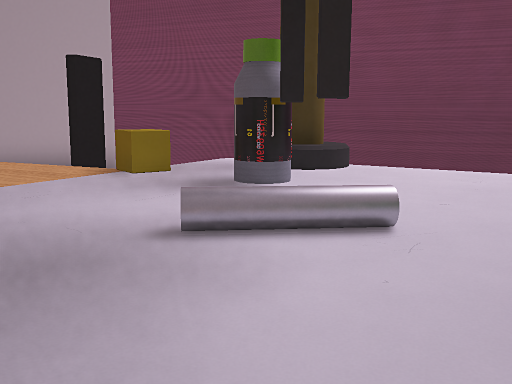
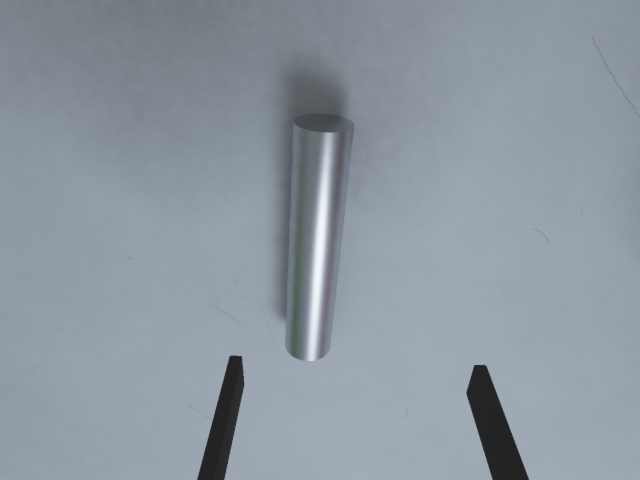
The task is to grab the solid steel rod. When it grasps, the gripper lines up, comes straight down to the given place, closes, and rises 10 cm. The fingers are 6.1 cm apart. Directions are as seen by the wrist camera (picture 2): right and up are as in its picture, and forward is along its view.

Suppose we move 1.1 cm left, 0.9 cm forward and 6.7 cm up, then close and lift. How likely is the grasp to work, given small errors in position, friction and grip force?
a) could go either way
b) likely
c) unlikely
a
